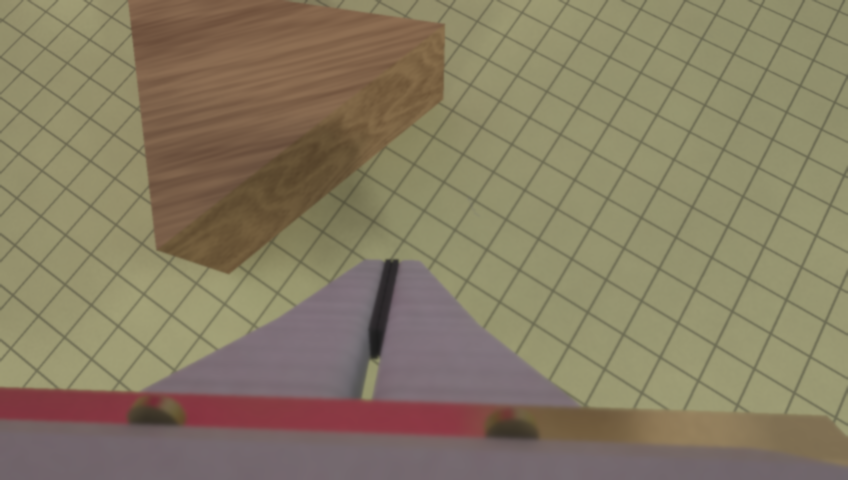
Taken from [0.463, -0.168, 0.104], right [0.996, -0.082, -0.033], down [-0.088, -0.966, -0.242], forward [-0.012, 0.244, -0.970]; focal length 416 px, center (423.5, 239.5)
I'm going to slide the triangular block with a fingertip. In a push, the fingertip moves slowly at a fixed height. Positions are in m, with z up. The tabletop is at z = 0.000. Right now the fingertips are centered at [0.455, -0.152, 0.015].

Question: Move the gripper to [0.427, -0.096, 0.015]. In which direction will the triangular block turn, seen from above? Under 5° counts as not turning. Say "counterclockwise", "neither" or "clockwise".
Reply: counterclockwise

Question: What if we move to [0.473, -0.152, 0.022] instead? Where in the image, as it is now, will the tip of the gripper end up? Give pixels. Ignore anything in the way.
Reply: [482, 258]
